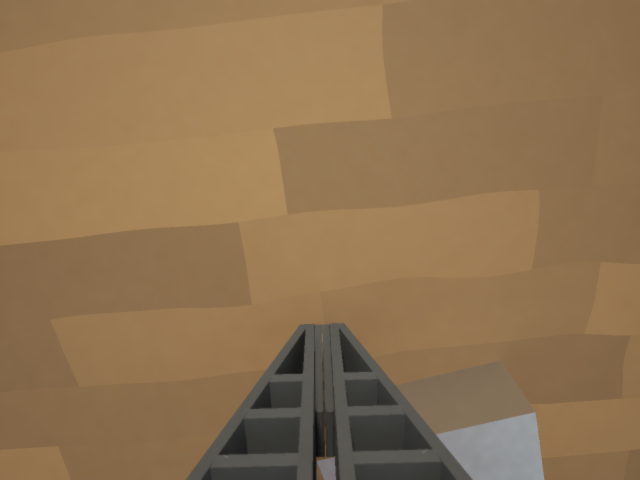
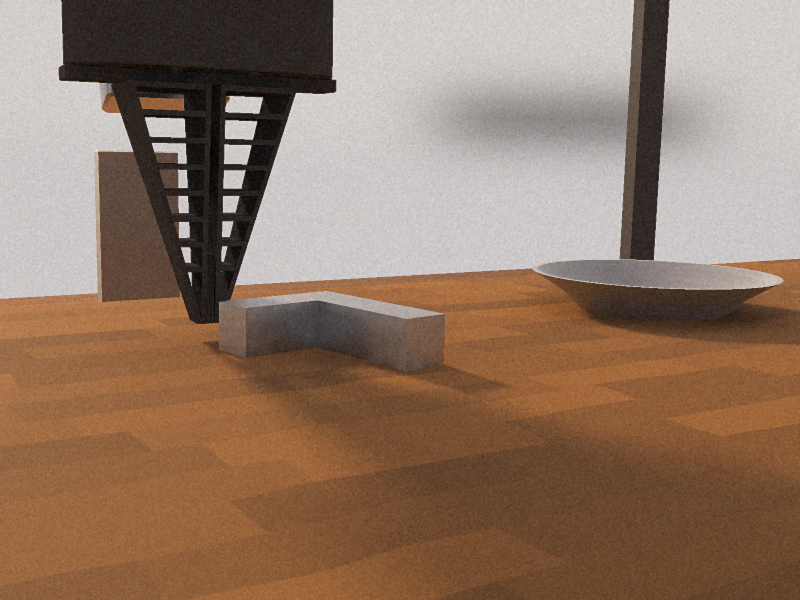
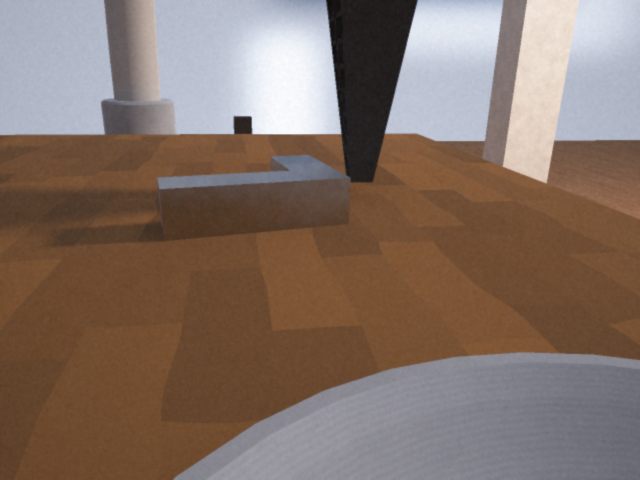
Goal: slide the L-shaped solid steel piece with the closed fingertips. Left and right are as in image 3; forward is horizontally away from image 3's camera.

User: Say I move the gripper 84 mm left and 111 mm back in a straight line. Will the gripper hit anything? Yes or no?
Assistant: Yes
